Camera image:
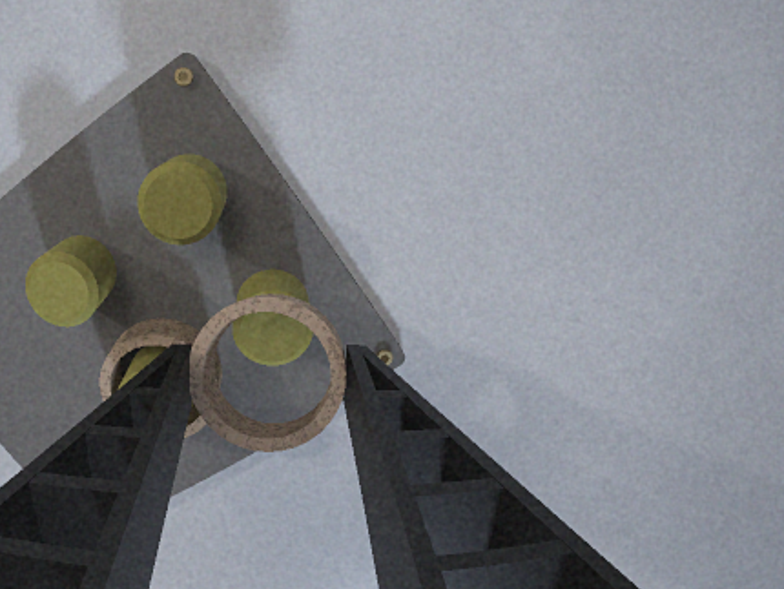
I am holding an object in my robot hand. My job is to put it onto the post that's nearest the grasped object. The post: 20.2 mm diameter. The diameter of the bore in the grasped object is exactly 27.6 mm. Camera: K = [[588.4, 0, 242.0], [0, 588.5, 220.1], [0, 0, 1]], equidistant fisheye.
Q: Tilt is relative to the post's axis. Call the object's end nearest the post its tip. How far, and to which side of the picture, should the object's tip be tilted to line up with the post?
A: 7° to the left

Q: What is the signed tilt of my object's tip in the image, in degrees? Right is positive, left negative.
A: 7°

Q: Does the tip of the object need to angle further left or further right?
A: Further left

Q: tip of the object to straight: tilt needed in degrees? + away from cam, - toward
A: -16°

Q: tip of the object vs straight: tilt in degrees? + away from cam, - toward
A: +16°

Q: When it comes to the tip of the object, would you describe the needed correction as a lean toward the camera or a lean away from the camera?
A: Toward

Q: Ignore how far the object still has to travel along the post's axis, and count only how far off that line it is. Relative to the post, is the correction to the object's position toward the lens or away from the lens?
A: Toward the lens

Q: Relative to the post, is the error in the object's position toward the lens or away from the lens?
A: Away from the lens

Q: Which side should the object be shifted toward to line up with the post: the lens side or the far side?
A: the lens side
